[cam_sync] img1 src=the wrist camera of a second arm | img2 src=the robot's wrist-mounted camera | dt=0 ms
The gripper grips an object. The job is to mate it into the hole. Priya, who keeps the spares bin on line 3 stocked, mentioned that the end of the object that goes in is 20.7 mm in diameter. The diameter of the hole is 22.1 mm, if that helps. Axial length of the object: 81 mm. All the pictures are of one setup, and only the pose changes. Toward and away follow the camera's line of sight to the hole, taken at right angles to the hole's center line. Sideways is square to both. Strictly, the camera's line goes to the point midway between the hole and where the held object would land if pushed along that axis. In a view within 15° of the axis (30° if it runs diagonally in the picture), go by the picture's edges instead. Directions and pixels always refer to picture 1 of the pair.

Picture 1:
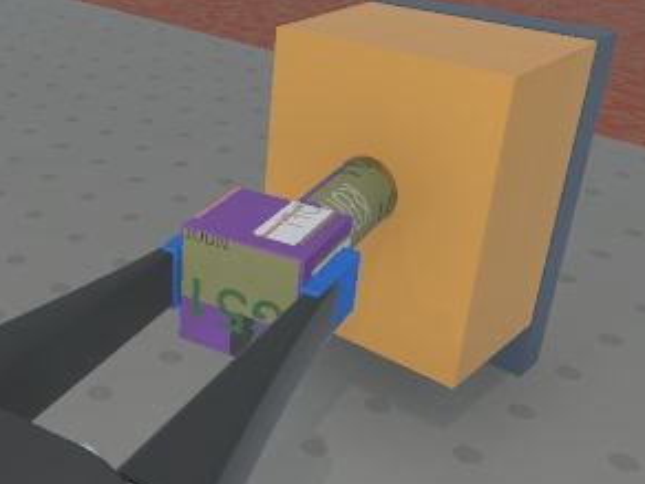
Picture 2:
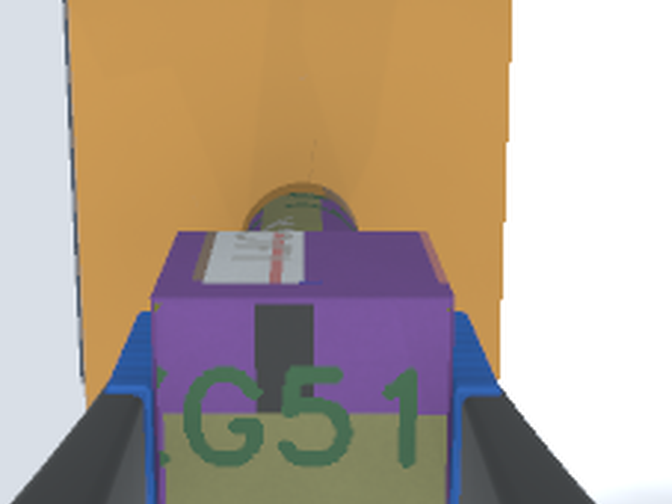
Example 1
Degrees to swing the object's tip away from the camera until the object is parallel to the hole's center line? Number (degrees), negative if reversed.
-9
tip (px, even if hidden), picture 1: (361, 192)
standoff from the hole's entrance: 2.7 mm

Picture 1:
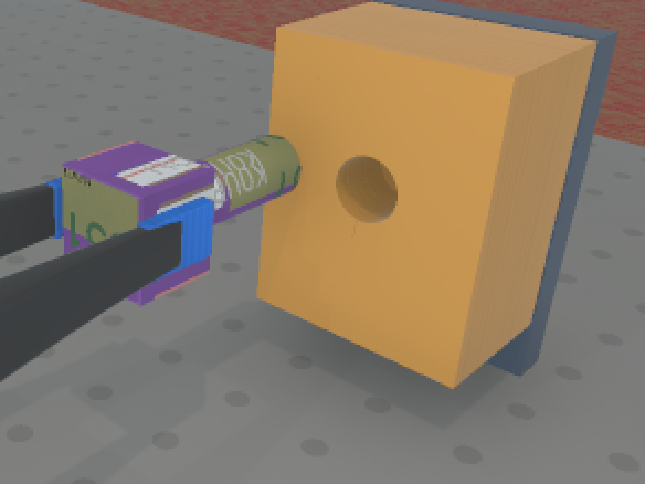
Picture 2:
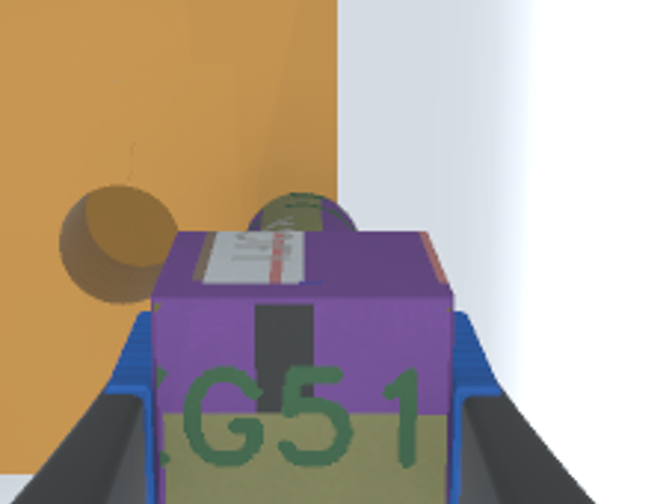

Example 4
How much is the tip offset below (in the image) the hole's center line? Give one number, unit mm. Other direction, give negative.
-19.5

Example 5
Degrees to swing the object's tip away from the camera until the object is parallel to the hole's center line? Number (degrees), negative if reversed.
-1
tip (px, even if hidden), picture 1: (279, 163)
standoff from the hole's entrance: 1.4 mm

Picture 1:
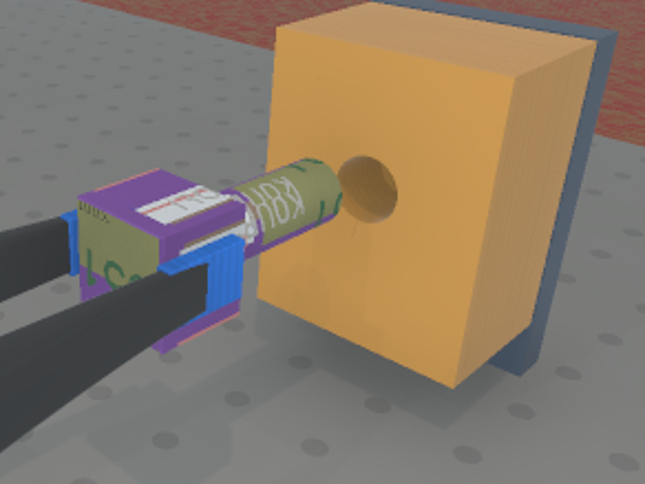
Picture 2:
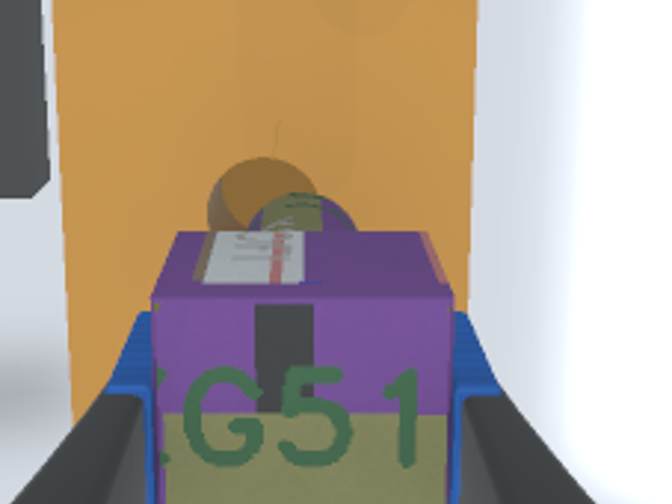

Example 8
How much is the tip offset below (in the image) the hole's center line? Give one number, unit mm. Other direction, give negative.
-6.7

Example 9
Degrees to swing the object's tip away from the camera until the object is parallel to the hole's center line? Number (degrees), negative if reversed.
2
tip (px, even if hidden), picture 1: (318, 189)
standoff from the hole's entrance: 14.7 mm

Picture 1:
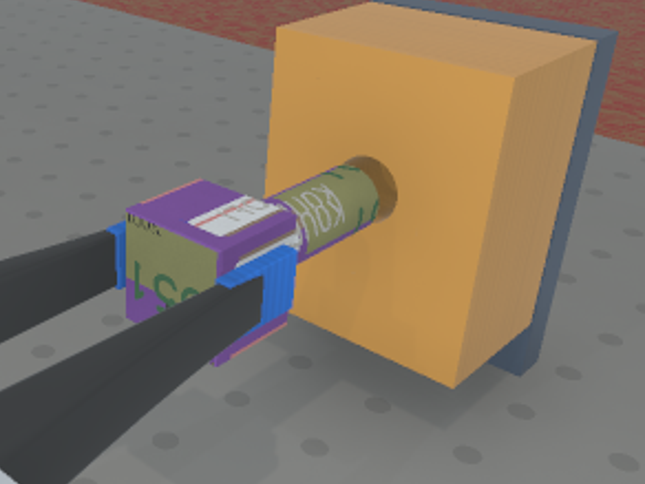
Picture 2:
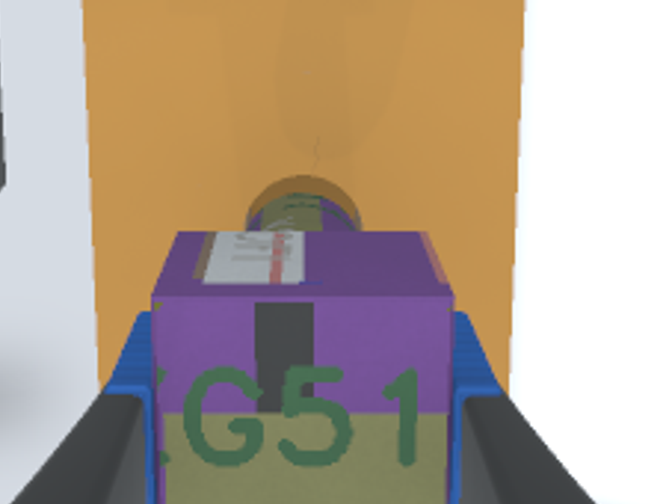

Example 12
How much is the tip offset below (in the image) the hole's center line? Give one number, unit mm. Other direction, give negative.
-0.2

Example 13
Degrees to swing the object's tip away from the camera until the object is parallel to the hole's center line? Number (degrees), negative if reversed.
0
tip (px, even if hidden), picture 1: (352, 195)
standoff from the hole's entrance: 7.7 mm

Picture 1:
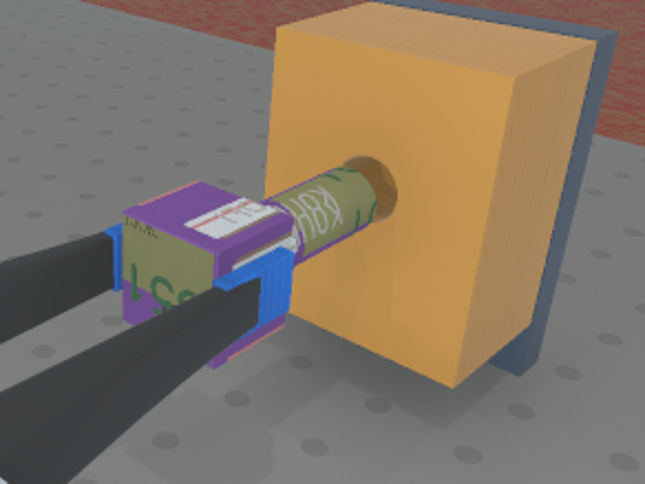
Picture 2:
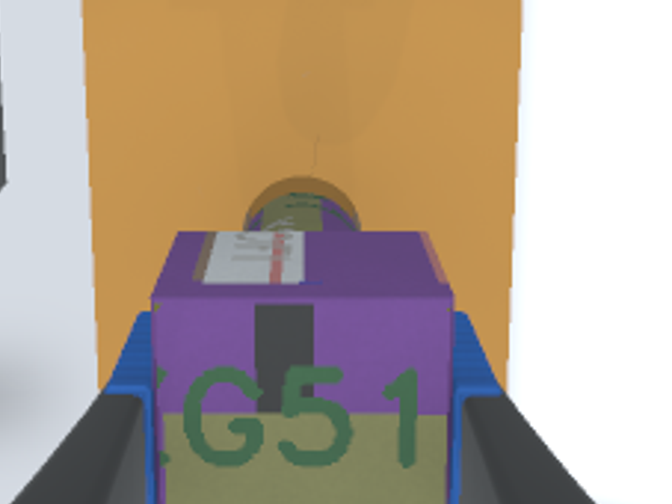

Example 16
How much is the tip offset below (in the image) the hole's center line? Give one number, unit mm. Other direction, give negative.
0.0

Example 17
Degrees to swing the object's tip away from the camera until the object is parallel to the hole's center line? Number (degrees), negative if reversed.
0
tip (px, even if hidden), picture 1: (350, 197)
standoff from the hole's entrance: 8.5 mm

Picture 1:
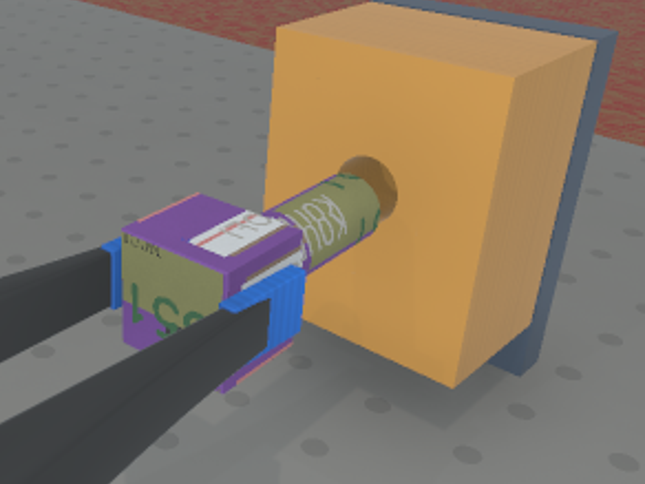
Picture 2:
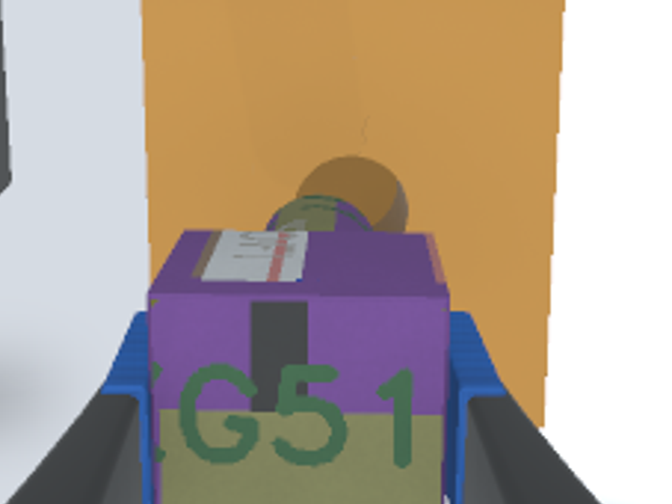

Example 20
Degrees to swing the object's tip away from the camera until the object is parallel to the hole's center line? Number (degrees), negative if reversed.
-2
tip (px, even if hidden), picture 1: (352, 204)
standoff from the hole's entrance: 17.5 mm
